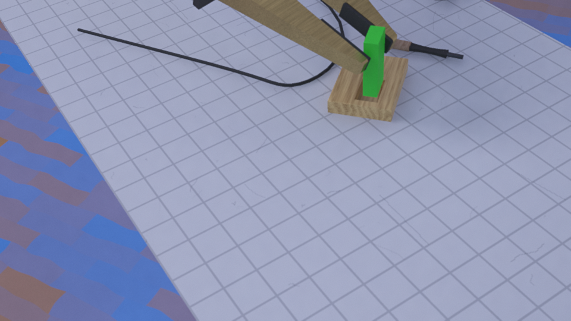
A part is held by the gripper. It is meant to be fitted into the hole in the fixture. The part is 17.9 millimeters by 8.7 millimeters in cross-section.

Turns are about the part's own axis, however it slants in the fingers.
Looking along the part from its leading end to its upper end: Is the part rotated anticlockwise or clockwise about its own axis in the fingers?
Clockwise
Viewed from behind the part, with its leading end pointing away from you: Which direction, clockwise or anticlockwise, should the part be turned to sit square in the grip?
Clockwise
